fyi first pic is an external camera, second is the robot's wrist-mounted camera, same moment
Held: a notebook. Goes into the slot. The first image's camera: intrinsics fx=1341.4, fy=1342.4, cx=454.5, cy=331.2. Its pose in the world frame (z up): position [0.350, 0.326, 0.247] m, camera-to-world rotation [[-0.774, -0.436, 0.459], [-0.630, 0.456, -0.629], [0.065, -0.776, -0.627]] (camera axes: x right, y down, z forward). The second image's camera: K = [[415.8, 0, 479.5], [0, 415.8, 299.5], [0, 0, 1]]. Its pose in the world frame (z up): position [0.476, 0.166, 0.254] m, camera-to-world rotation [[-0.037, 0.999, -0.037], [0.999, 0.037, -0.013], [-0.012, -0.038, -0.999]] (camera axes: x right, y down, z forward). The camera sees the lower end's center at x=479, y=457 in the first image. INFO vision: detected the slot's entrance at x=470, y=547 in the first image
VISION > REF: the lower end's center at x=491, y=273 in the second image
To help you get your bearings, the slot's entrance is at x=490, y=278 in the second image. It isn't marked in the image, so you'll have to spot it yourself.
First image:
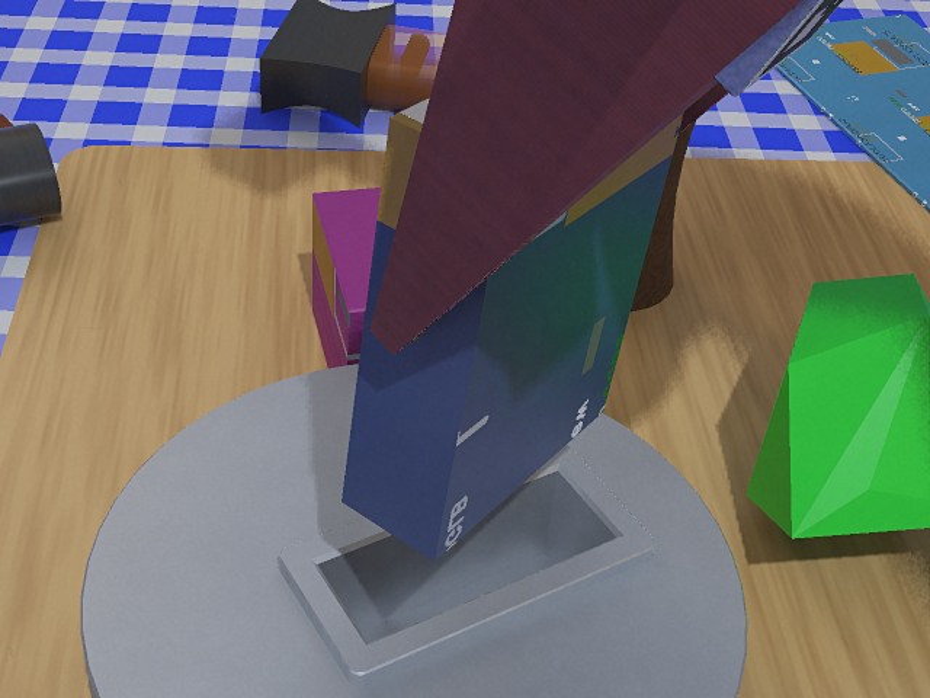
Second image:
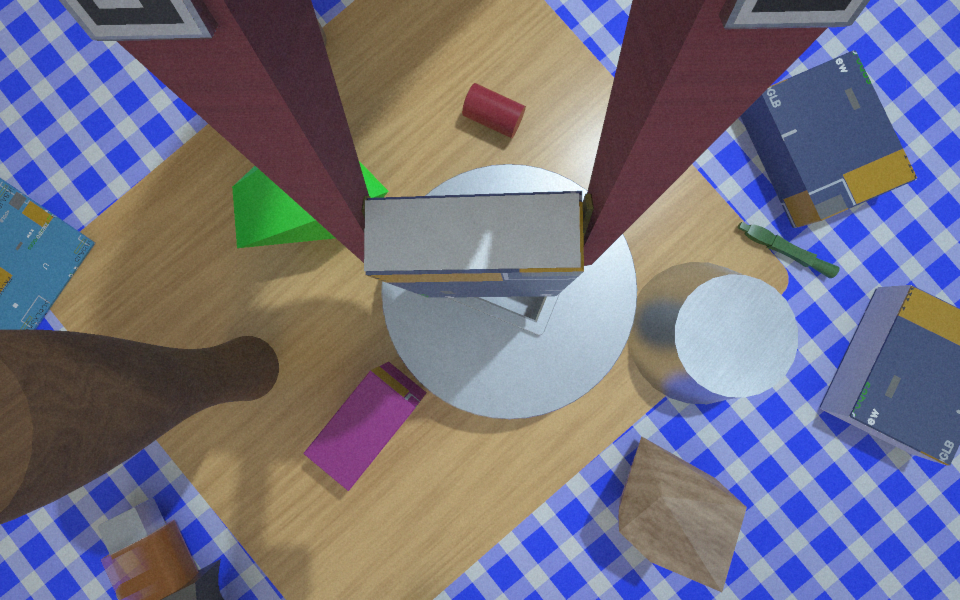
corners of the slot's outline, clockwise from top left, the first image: x=317, y=561, x=558, y=467, x=617, y=534, x=368, y=640
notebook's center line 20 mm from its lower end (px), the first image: x=495, y=378
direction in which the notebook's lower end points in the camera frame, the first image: [-0.14, 0.80, 0.59]
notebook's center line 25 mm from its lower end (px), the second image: x=487, y=265
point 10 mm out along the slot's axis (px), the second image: x=490, y=276
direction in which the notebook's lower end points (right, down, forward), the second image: [0.09, 0.07, 0.99]
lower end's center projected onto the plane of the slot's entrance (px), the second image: x=490, y=278
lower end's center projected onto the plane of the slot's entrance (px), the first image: x=470, y=547

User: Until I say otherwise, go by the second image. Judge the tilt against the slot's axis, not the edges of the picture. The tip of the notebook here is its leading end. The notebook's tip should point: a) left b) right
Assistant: a

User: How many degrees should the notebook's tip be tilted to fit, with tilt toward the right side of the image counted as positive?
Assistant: -5°

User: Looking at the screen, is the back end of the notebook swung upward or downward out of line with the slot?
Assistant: upward

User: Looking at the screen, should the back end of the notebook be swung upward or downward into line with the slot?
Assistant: downward

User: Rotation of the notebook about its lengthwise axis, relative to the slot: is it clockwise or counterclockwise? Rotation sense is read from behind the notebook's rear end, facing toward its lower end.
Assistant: counterclockwise

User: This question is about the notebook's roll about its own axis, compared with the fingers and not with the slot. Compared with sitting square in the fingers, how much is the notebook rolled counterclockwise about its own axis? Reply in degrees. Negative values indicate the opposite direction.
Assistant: 0
